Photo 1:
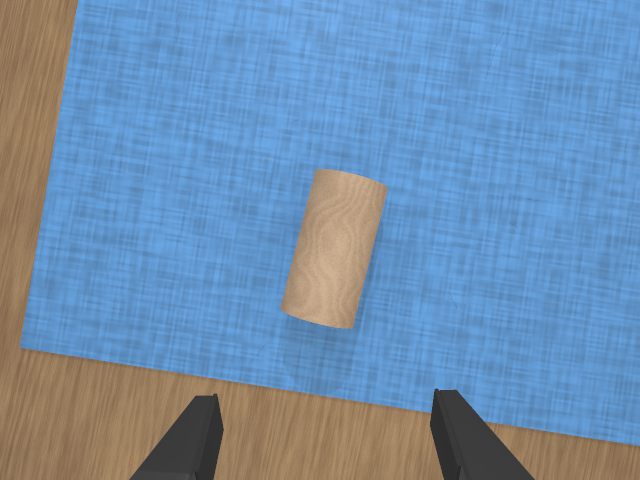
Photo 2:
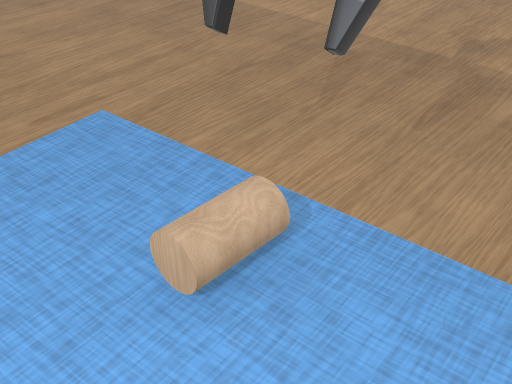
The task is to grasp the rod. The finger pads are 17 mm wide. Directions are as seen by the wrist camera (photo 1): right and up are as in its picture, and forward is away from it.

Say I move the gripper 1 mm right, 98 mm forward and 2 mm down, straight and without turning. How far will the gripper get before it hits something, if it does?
All the way
